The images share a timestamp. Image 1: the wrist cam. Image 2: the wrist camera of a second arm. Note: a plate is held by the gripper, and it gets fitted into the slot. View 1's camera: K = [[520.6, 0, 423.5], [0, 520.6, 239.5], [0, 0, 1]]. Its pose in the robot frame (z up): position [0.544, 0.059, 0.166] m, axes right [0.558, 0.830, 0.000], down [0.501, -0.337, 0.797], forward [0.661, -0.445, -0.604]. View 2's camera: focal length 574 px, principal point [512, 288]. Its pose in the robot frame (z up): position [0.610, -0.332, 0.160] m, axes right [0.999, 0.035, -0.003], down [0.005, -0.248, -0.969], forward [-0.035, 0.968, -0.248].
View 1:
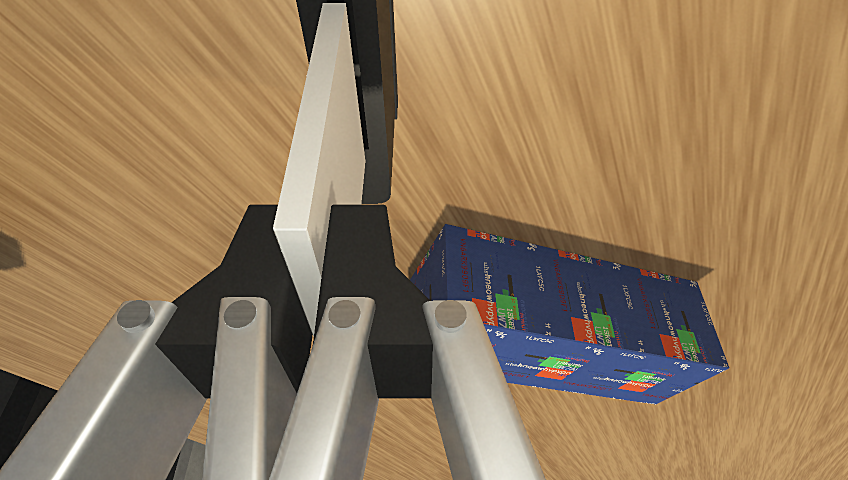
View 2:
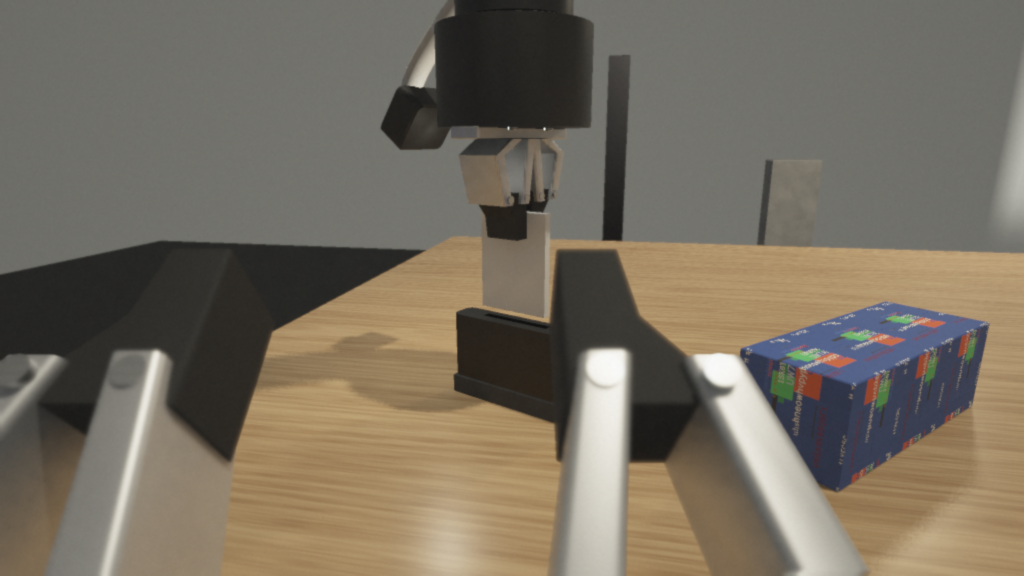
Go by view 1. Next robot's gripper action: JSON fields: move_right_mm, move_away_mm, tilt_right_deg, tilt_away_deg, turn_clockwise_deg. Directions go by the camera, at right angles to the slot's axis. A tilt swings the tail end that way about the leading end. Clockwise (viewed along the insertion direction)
{"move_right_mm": 0.3, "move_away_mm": 1.1, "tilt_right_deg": 0, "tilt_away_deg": 0, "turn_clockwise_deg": 0}

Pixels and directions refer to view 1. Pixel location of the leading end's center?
[347, 92]

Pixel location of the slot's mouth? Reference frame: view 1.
[350, 81]

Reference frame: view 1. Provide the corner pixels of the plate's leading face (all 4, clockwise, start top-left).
[323, 2], [345, 2], [365, 160], [348, 160]

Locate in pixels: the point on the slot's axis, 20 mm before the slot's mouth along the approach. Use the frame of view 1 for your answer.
[342, 134]

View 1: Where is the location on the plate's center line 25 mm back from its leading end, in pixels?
[336, 166]

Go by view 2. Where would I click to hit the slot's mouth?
[516, 320]

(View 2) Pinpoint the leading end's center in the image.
[514, 310]

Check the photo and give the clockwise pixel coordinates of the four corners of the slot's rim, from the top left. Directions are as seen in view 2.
[483, 315], [488, 313], [551, 326], [545, 329]

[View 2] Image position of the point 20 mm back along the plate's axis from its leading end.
[514, 278]

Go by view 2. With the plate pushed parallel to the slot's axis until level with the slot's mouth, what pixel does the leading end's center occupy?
[514, 320]

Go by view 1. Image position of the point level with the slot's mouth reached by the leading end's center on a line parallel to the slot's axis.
[349, 77]

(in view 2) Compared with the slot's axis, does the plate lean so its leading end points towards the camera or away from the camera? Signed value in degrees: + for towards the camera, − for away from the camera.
0
